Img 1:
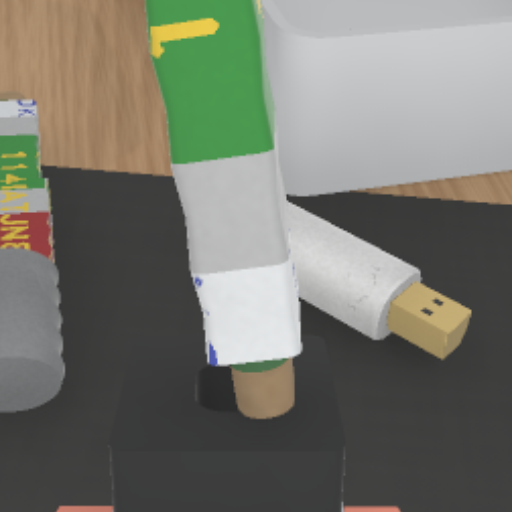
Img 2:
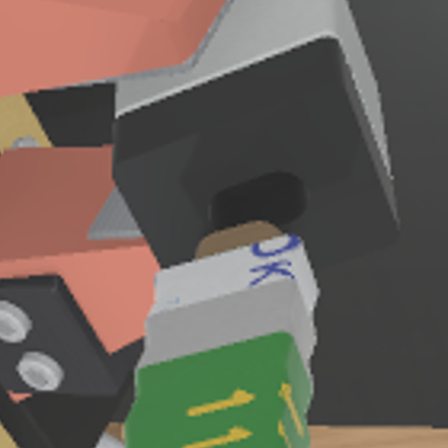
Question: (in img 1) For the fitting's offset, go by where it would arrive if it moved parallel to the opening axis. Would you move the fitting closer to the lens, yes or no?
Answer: No

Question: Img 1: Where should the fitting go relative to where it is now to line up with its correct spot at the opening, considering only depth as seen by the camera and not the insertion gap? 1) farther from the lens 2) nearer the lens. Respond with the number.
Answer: 1

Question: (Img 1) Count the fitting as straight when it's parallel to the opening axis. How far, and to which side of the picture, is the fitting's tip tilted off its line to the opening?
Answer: 9° to the right

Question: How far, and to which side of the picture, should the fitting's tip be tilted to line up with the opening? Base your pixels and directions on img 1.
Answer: 9° to the left

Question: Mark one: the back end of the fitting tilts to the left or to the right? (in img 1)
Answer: left

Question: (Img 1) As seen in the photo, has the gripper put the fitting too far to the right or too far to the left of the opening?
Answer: It has put it too far to the right.

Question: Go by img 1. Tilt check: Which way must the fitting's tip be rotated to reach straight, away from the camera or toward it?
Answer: The tip must be rotated 2° toward the camera.

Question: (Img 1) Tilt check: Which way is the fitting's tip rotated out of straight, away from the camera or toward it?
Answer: The tip is rotated 2° away from the camera.

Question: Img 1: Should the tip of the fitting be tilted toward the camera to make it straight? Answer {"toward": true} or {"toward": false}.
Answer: {"toward": true}
